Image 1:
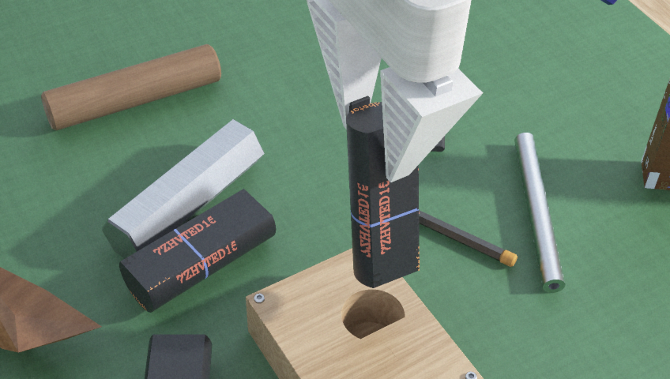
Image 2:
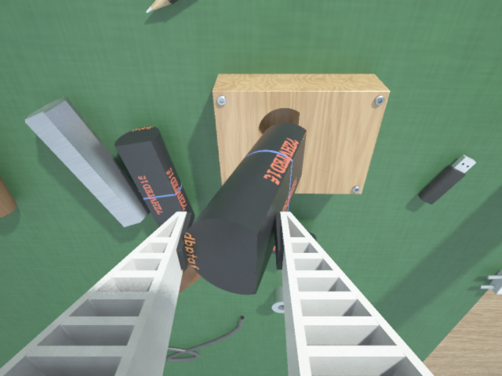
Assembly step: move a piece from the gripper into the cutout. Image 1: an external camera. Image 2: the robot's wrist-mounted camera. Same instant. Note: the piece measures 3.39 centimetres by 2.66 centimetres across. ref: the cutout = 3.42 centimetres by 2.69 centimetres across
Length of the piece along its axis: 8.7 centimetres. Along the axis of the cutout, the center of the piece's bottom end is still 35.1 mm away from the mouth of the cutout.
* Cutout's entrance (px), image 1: (373, 314)
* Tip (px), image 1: (386, 270)
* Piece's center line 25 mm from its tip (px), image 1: (385, 229)
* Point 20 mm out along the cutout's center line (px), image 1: (374, 292)
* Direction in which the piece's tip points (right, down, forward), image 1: [0.05, 0.86, 0.51]
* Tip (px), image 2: (287, 151)
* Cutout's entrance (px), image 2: (283, 132)
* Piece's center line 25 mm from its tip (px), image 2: (276, 172)
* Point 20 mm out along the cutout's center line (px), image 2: (285, 147)
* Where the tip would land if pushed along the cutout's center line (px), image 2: (283, 123)
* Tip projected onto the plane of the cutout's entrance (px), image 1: (382, 310)

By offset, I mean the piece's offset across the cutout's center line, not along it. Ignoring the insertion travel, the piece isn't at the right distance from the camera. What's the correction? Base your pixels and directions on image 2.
Move it farther from the camera.

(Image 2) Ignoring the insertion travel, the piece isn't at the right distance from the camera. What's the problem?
It's too close to the camera.

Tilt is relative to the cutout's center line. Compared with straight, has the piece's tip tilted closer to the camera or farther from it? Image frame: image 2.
Farther from the camera.

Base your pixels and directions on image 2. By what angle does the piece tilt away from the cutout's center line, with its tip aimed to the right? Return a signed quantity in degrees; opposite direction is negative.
16
